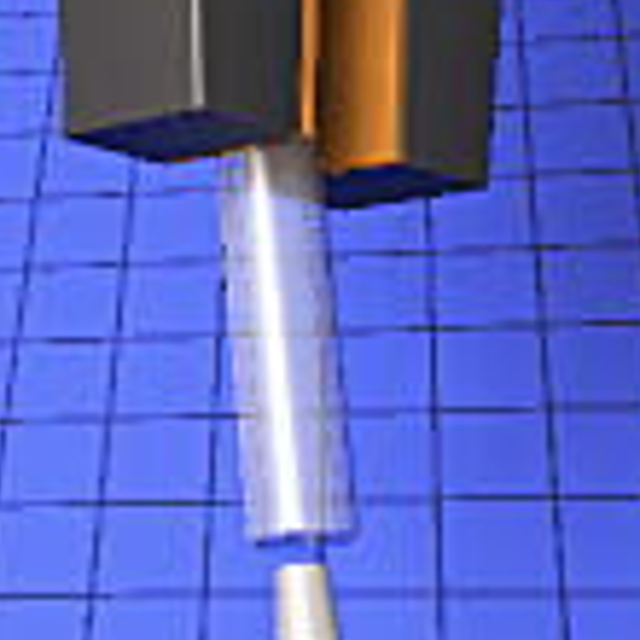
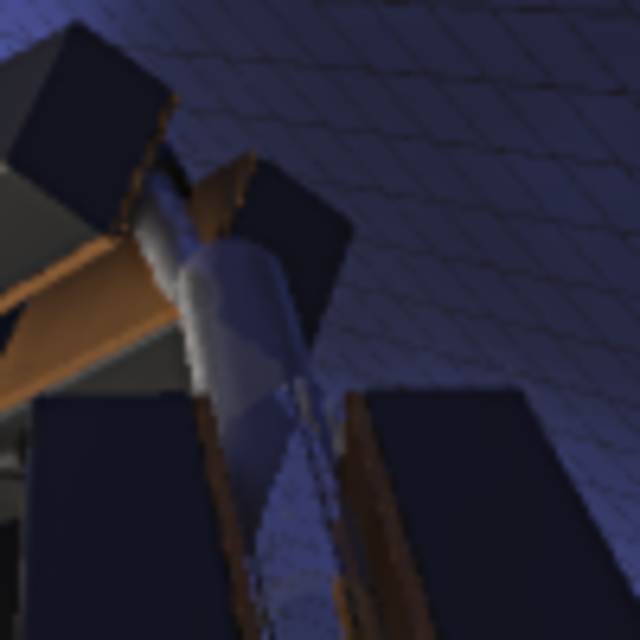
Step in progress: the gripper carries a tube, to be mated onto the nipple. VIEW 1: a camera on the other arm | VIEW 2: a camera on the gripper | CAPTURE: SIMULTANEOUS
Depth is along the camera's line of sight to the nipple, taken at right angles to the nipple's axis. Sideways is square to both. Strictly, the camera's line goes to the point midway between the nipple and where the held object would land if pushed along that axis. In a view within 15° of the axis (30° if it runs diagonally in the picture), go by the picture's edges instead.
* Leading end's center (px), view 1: [304, 542]
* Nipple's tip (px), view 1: [301, 571]
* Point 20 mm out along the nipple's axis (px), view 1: [271, 278]
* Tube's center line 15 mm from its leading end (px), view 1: [282, 317]
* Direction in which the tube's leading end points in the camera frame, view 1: [0.03, 0.93, -0.36]
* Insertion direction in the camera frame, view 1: [0.02, 0.89, -0.47]
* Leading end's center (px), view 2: [231, 287]
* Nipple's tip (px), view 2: [197, 294]
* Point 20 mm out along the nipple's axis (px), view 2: [255, 408]
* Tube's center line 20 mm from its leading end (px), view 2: [266, 432]
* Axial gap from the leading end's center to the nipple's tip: 2.4 mm
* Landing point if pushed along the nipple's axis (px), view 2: [224, 275]
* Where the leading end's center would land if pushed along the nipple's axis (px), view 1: [308, 579]
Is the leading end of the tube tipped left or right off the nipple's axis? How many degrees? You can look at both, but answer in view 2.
Right, 6°
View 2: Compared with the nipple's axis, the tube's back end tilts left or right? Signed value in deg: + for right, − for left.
-6
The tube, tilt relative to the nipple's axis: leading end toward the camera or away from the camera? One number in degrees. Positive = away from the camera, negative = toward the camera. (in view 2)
-2
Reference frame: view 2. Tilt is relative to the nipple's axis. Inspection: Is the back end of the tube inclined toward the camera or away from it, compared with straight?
The back end is inclined 2° away from the camera.
